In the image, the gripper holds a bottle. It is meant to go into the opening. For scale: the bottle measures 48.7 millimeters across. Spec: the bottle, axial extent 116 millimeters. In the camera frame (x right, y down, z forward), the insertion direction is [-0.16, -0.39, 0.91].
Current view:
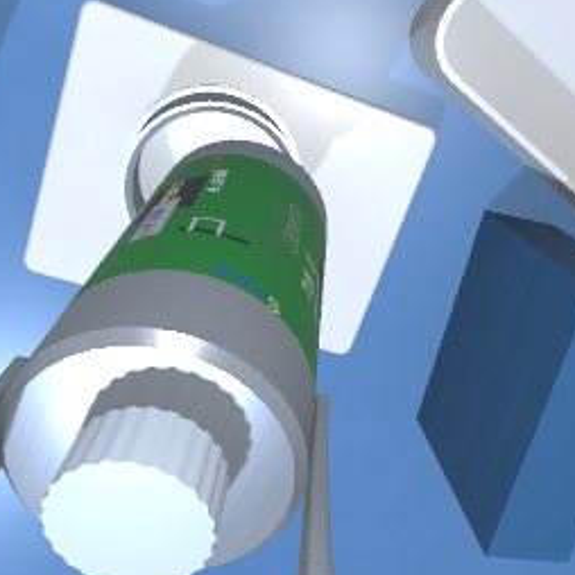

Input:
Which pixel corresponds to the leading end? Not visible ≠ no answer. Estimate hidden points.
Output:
[242, 222]
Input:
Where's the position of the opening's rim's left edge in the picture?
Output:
[131, 198]
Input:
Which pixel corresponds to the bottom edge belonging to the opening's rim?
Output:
[219, 270]
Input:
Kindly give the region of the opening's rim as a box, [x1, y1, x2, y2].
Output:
[131, 112, 293, 270]
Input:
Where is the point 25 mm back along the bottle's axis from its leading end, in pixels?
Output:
[229, 258]
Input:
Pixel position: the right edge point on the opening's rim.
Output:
[293, 192]
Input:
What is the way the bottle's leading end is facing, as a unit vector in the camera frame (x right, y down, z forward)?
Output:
[0.02, -0.48, 0.88]
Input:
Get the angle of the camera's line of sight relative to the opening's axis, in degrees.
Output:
14
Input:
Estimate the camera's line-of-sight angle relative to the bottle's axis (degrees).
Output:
23
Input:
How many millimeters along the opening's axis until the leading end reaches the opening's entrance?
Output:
Can't tell exactly when looking along the axis: roughly 12 to 36 mm. A side view would help.
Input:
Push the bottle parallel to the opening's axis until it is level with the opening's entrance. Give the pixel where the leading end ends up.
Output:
[239, 201]
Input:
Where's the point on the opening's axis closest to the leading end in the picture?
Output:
[214, 215]
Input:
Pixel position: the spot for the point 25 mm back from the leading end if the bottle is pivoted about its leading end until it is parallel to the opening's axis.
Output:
[246, 249]
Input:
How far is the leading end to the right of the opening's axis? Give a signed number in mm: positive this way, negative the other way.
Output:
8
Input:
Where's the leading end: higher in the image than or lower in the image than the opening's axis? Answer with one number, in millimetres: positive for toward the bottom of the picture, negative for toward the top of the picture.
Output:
2
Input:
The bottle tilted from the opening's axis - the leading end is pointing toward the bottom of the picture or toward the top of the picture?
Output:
up
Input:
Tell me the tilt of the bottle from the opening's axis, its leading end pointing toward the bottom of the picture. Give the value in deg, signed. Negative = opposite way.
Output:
-5
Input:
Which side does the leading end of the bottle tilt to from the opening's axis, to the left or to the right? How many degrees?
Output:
10° right
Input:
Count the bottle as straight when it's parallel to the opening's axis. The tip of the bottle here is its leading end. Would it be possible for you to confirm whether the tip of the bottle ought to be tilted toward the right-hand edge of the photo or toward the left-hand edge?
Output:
It ought to be tilted toward the left-hand edge.
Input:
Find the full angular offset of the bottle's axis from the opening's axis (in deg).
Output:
12
